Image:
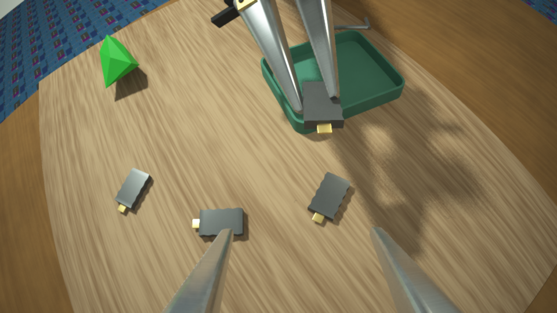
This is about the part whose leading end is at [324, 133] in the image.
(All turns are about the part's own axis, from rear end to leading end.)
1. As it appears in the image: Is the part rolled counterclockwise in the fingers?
No
